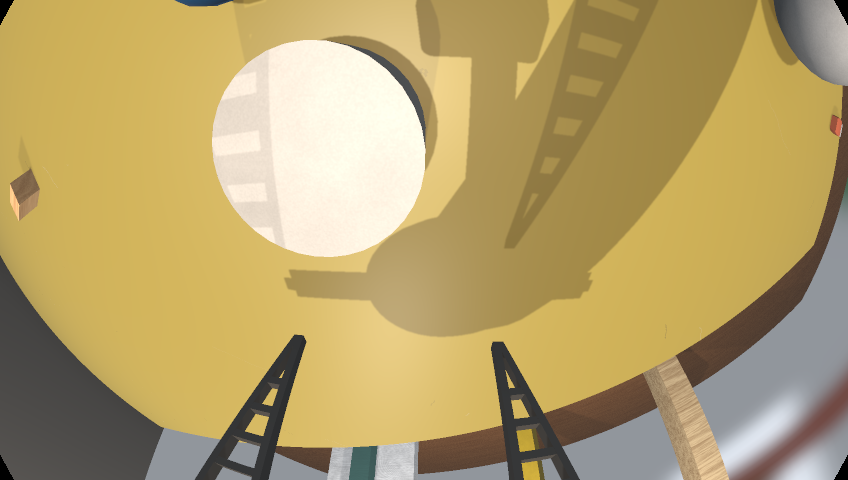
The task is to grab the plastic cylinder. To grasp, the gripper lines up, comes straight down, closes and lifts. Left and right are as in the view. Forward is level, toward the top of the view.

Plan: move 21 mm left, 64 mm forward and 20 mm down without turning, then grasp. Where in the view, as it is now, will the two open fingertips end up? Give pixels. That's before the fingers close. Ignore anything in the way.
(235, 177) and (444, 170)

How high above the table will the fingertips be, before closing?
7 mm

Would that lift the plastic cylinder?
Yes
